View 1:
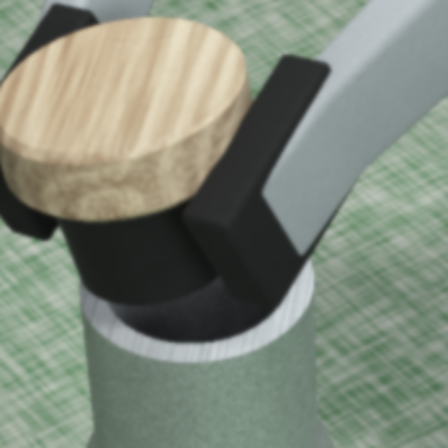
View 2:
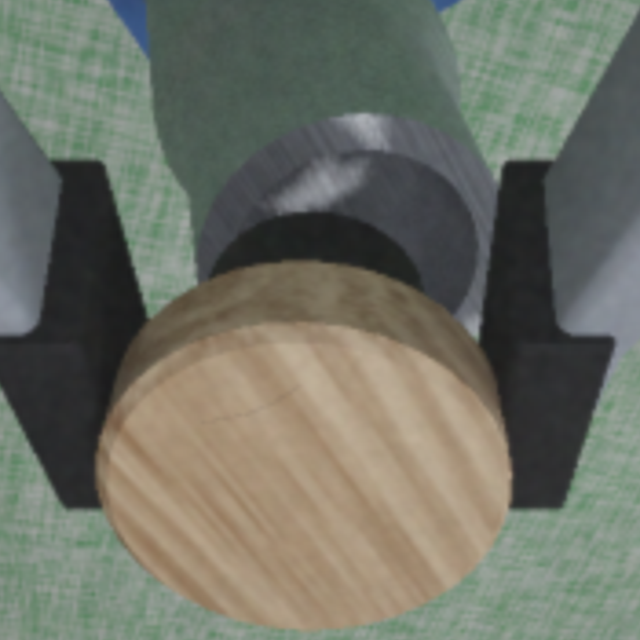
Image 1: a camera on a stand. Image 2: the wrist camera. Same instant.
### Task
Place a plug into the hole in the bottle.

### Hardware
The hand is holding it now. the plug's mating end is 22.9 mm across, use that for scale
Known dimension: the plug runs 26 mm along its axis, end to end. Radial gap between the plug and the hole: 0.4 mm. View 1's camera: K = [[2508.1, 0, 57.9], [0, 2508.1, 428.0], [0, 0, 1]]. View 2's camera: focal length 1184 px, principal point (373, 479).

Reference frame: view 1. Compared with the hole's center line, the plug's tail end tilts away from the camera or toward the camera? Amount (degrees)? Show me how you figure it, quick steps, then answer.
If it were straight, the plug would be seen about 50° from end-on
It's seen about 56° from end-on
Its tail end leans 56 - 50 = 6° away from the camera, so its leading end points toward the camera
=> 6° away

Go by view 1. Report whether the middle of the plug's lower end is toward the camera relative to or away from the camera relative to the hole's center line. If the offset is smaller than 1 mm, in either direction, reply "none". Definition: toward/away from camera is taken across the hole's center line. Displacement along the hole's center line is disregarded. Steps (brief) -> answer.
View 1: leading end at (157, 256), hole at (195, 282)
View 2: leading end at (316, 309), hole at (356, 266)
Let g be the gap along the axis, d the offset away from view 1's camera, and s the offset to the right in view 1
s ≈ -4.7 mm
In view 1 it looks 3.6 mm out along the axis: 0.75 g + 0.66 d + 0.01 s = 3.6
In view 2 it looks 2.7 mm out along the axis: 0.54 g - 0.76 d - 0.37 s = 2.7
Solving: g = 3.7 mm, d = 1.3 mm
=> Away

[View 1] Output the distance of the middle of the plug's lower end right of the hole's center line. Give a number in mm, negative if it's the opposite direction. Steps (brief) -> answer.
Leading end at (157, 256), hole at (195, 282)
Gap along the axis ≈ 3.7 mm
Pushed straight in, it lands at (159, 278)
Its miss has a component of 36.5 px left
Scale that way ≈ 7.76 px/mm
Offset = 36.5 / 7.76 = 4.7 mm
=> -4.7

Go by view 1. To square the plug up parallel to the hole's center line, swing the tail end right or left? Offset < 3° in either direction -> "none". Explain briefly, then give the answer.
Leading end at (157, 256)
20 mm back along its center line: (125, 126)
If it were straight, that would be at (147, 132)
The difference has a component of 21.7 px left
At about 8.13 px/mm, that's 21.7 / 8.13 = 2.7 mm
Its tail end leans asin(2.7 / 20) = 8° that way, so its leading end points right
=> Right

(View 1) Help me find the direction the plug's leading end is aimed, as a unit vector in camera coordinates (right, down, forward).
[0.22, 0.76, 0.61]

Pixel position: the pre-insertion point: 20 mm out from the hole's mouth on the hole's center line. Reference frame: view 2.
(394, 392)

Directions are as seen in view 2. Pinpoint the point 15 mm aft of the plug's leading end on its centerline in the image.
(309, 410)

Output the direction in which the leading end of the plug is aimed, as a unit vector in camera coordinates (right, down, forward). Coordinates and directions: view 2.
[0.00, -0.67, 0.74]

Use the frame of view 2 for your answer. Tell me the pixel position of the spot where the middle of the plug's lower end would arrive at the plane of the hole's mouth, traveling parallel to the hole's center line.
(311, 288)
